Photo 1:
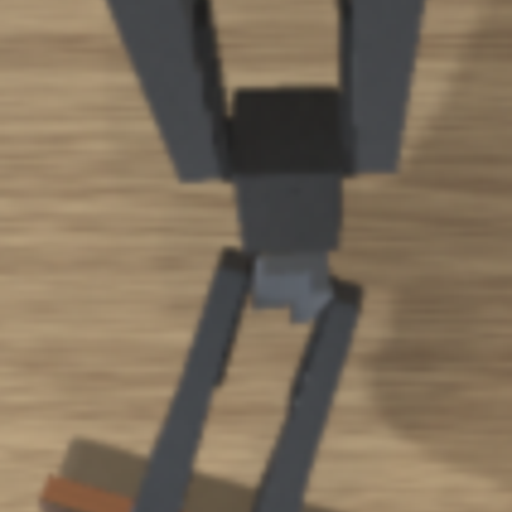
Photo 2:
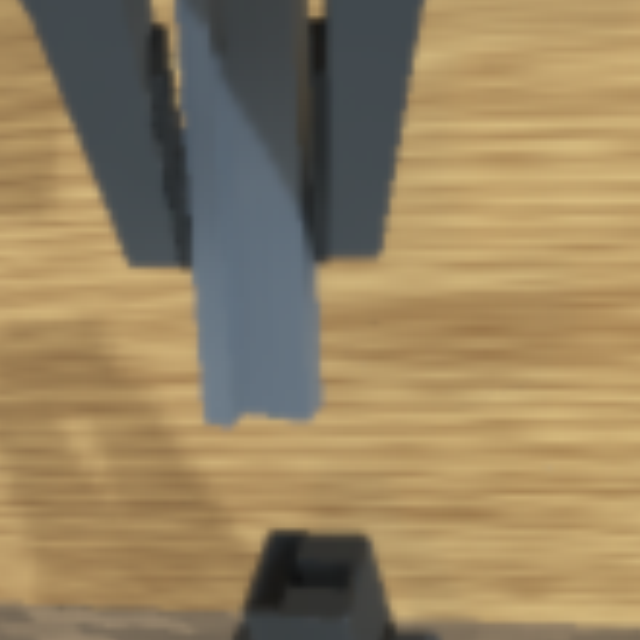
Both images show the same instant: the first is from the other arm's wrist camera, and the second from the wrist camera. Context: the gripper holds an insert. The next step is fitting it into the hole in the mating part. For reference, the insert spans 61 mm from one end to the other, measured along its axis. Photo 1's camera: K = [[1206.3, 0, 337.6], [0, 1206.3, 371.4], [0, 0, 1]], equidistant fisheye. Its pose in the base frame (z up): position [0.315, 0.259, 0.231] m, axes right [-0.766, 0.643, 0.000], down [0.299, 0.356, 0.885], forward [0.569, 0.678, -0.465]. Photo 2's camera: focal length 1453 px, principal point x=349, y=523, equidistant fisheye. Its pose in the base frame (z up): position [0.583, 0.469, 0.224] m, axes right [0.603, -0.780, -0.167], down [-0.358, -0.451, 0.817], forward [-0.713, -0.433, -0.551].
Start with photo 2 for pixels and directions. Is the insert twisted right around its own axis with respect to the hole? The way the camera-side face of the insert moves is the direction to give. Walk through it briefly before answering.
Across its tip, its midline runs from x=229, y=405 to x=311, y=417
Matched to the hole, that would run from x=227, y=407 to x=313, y=415
So it's rolled about 6° left
Final answer: no
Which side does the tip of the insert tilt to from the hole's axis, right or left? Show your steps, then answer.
Tip at x=270, y=411
50 mm back along its center line: x=251, y=41
If it were straight, that would be at x=168, y=102
The difference has a component of 103.3 px right
At about 8.65 px/mm, that's 103.3 / 8.65 = 11.9 mm
Its tail end leans asin(11.9 / 50) = 14° that way, so its tip points left
Final answer: left
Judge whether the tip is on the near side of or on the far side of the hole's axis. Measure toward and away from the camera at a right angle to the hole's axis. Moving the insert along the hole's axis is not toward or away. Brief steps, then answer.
Photo 2: tip at x=270, y=411, hole at x=305, y=573
Photo 1: tip at x=294, y=263, hole at x=290, y=211
Let g be the gap along the axis, d the offset away from photo 2's camera, and s the offset to the right in photo 2
s ≈ 2.5 mm
In photo 2 it looks 21.9 mm out along the axis: 0.65 g + 0.76 d - 0.01 s = 21.9
In photo 1 it looks 9.9 mm out along the axis: 0.52 g - 0.74 d - 0.43 s = 9.9
Solving: g = 28.0 mm, d = 4.9 mm
Final answer: far side
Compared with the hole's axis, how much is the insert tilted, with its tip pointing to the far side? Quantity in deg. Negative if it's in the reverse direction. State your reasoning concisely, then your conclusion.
If it were straight, the insert would be seen about 47° from end-on
It's seen about 64° from end-on
Its tail end leans 64 - 47 = 17° to the far side, so its tip points to the near side
Final answer: -17
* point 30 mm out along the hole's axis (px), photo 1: x=295, y=294
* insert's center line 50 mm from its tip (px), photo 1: x=280, y=293
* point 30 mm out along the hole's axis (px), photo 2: x=256, y=432
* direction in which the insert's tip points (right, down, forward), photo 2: [0.02, 0.86, 0.51]
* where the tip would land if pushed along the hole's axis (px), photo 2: x=314, y=543
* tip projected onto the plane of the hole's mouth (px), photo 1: x=290, y=183
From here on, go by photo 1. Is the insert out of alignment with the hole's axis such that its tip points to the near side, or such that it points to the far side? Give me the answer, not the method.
near side
